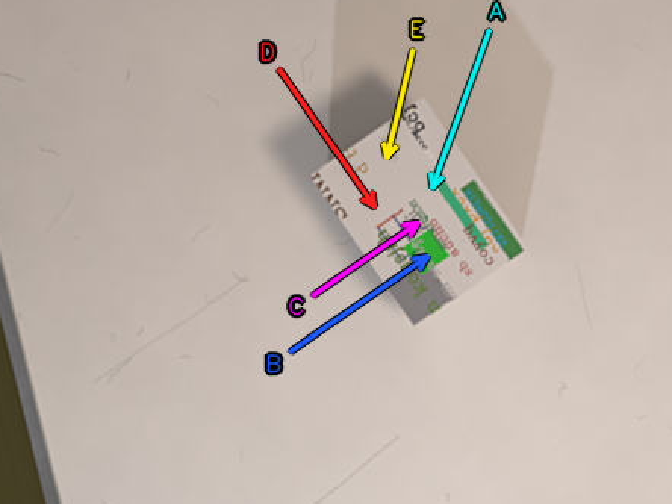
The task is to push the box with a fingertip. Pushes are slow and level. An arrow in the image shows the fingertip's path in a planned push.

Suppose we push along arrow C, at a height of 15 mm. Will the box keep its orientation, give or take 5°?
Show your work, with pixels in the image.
The push goes from (313, 295) to (417, 223).
In the image, it goes mostly right.
The center of mass is at (420, 217).
The push's line passes through the center of mass.
Pushing right, through the center of mass, slides it with almost no turn.
Answer: Yes
